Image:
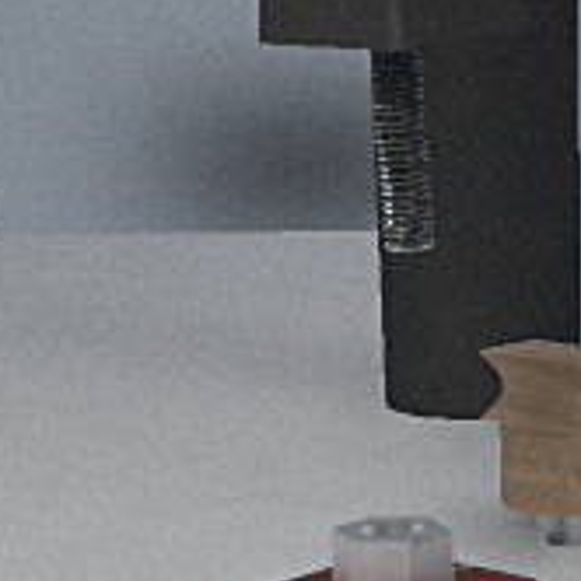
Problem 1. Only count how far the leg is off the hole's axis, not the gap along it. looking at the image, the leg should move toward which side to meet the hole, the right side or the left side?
the left side
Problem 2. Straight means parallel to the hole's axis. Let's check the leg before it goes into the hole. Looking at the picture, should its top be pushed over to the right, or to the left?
Right
